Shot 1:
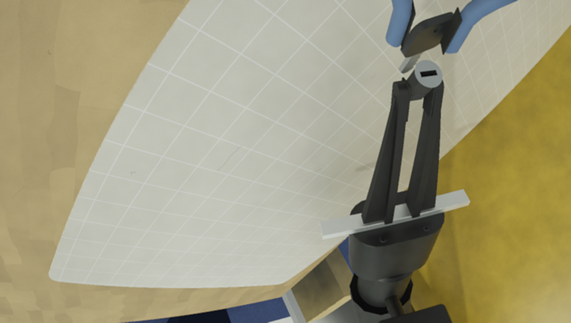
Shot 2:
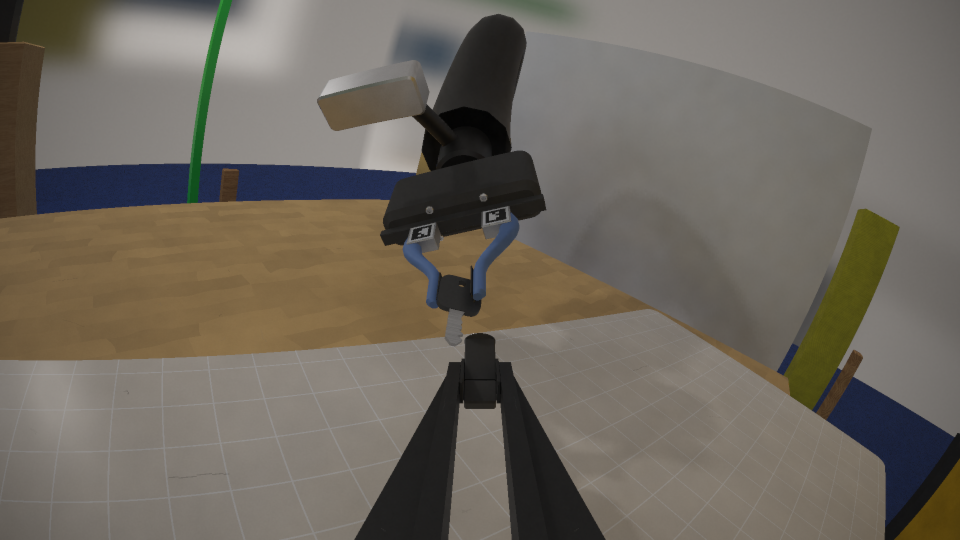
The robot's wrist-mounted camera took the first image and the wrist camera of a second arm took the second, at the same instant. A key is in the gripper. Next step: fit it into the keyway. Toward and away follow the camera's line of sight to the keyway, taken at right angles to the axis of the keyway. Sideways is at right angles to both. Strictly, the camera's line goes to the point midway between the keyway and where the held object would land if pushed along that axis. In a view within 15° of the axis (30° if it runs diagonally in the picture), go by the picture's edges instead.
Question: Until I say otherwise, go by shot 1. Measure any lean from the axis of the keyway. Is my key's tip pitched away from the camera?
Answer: No.

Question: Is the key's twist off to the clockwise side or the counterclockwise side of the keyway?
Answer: counterclockwise

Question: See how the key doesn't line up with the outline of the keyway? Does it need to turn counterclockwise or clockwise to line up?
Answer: clockwise

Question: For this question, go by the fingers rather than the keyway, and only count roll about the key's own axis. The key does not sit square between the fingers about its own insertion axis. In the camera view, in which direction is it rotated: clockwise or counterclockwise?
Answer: Counterclockwise

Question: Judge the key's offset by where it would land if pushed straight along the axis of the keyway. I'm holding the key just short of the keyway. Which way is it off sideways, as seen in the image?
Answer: Left.

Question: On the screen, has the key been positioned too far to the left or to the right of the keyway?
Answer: It has been positioned too far to the left.

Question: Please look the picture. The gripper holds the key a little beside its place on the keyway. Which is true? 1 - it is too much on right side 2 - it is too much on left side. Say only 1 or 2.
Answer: 2
